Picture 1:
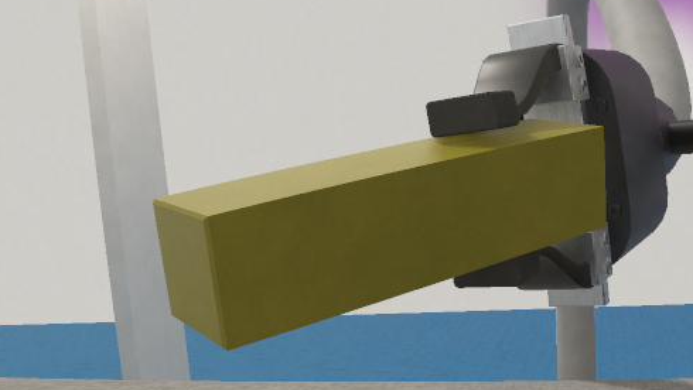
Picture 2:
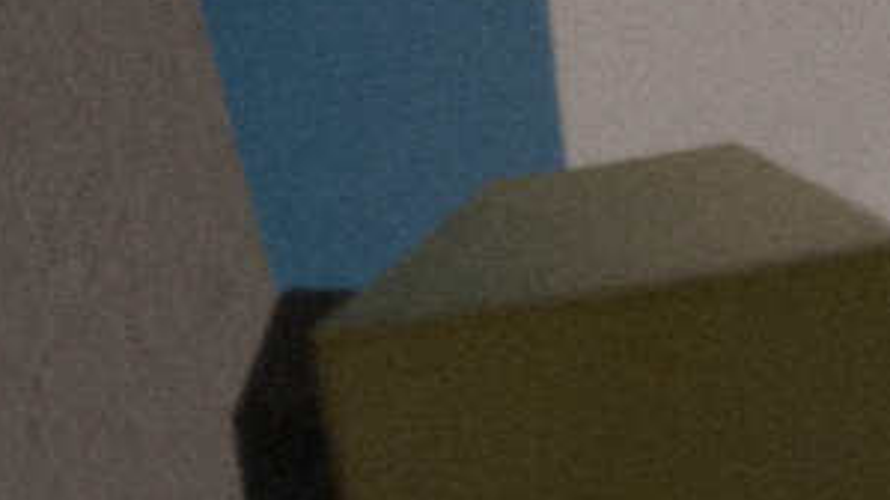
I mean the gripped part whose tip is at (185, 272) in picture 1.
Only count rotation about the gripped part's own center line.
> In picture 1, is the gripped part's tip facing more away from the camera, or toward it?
toward
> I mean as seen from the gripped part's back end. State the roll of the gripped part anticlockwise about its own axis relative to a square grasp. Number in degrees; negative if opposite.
9
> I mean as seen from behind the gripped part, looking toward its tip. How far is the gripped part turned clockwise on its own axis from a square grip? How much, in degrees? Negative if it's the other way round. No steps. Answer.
-9
